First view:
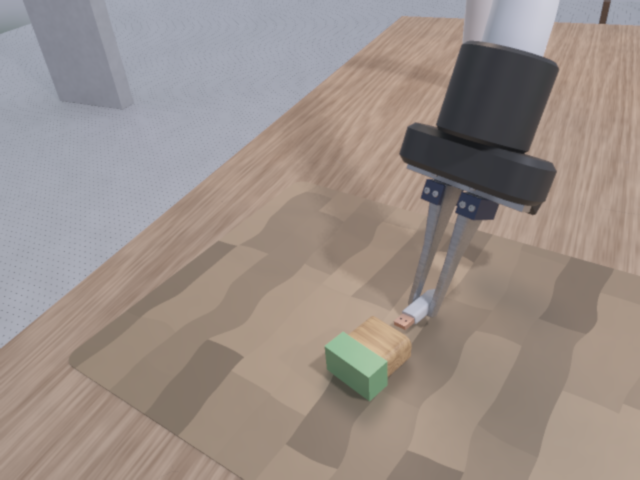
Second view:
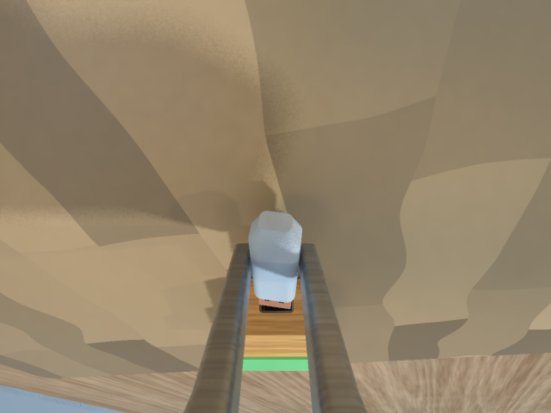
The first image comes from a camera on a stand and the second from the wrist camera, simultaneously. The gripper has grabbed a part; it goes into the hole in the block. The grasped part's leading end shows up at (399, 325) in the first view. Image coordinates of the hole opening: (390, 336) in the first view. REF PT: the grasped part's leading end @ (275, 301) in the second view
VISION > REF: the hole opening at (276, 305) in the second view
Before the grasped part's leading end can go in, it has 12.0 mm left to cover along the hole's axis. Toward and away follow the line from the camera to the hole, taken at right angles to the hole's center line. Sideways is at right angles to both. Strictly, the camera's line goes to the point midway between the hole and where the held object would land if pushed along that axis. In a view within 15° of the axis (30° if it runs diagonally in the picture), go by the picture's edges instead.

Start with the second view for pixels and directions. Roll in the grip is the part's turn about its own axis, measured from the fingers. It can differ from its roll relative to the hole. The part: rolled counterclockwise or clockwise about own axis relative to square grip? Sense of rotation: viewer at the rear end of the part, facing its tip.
Clockwise
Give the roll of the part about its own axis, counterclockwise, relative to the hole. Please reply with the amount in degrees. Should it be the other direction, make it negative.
-9
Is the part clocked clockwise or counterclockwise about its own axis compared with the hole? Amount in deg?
9° clockwise
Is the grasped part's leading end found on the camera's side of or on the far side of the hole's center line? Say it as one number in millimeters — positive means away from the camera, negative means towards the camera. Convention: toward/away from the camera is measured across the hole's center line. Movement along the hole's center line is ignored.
-3.4
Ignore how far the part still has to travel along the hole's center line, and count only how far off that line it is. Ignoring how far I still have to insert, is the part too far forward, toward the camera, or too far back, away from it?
It's too far forward.
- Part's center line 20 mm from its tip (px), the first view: (414, 312)
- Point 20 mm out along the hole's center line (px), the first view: (405, 323)
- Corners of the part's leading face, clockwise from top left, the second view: (261, 293), (291, 298), (290, 309), (259, 304)
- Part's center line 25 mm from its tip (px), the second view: (275, 270)
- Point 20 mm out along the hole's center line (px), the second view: (276, 283)
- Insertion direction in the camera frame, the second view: [0.00, 0.61, 0.79]
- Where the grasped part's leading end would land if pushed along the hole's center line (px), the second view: (275, 313)
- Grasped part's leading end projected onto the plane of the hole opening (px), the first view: (389, 333)
